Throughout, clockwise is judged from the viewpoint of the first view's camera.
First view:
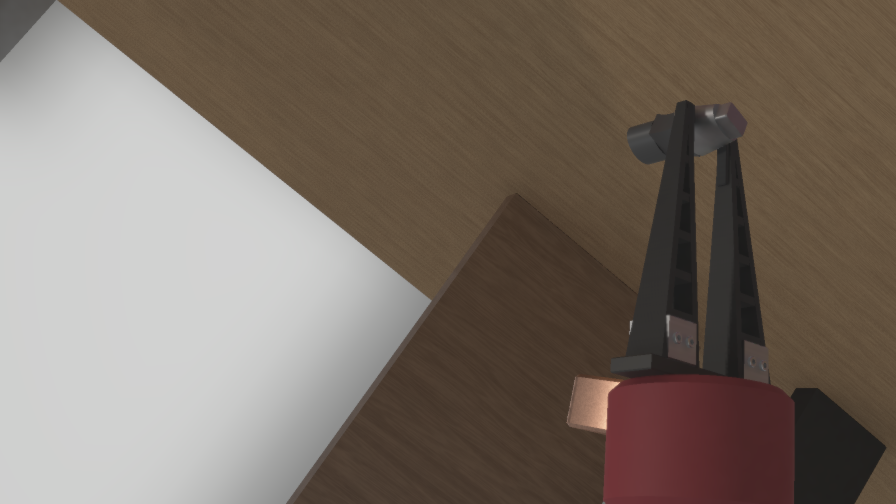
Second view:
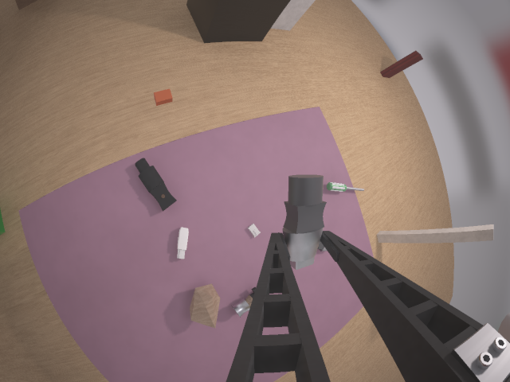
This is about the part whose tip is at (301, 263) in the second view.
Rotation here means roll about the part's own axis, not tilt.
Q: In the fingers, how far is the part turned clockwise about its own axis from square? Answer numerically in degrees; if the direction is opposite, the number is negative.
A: +25
